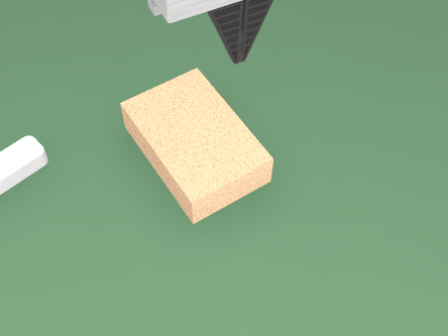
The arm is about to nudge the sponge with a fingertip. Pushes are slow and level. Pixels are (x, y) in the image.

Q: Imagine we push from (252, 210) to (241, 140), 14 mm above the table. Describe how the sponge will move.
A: It slides, and turns counterclockwise by about 20° (seen from above).
